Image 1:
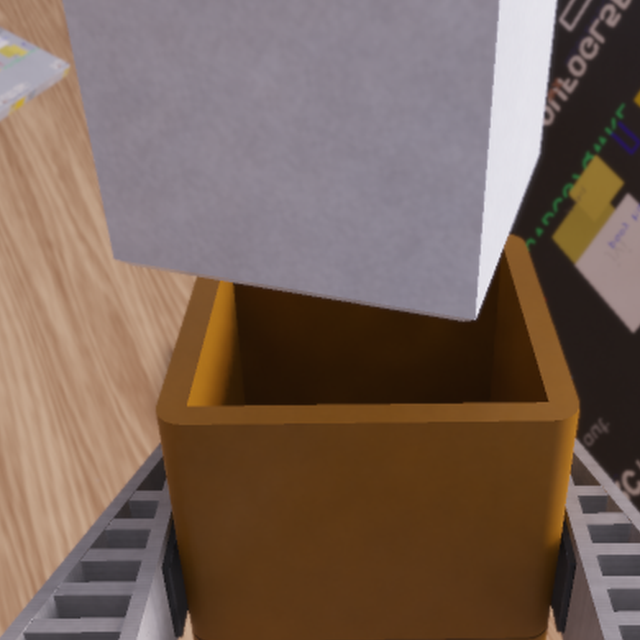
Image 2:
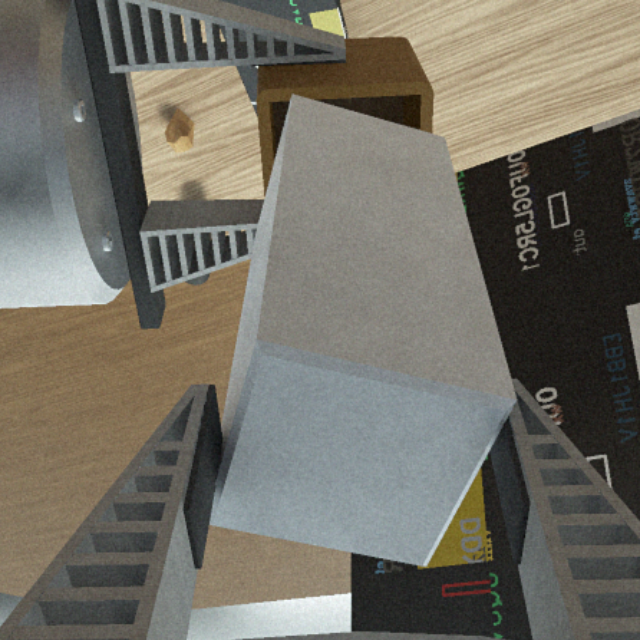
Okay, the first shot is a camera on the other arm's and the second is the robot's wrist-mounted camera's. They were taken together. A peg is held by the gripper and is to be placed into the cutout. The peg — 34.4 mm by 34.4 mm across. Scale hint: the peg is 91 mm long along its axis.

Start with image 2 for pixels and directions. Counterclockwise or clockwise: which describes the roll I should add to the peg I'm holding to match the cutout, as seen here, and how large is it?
Counterclockwise, 18°.
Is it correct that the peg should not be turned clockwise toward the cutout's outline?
Yes
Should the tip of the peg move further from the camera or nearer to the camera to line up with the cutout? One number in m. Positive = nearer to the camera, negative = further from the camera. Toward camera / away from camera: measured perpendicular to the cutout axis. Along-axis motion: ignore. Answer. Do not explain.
-0.0021
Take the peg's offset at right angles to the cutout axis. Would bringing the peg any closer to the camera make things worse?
Yes
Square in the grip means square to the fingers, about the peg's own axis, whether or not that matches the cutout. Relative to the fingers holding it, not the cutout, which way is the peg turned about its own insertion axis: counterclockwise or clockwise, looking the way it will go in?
Clockwise
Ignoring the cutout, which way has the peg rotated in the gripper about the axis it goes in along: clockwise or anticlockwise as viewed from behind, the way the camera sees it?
clockwise
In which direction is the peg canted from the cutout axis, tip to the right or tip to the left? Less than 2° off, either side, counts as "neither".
Right
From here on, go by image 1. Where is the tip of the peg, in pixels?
(346, 212)
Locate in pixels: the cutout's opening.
(366, 313)
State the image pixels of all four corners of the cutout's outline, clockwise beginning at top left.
(229, 245), (502, 243), (549, 402), (186, 406)
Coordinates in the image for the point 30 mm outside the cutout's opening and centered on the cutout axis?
(364, 38)
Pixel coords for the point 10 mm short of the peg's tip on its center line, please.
(344, 120)
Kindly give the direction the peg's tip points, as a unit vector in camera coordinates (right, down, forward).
[0.00, 0.80, 0.60]
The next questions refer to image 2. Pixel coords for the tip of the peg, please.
(346, 184)
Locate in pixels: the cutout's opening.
(347, 169)
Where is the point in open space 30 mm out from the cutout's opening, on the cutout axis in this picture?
(357, 227)
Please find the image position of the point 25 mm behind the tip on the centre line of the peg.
(347, 237)
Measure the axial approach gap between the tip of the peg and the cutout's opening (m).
0.0127
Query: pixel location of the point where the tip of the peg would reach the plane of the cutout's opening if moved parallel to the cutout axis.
(342, 161)
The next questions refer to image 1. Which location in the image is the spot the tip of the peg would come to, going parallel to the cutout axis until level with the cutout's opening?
(349, 317)
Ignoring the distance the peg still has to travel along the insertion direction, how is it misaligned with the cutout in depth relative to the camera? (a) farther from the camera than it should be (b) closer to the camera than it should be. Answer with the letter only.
b
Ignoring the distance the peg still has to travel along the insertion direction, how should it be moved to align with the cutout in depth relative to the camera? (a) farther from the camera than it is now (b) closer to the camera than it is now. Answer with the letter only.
a
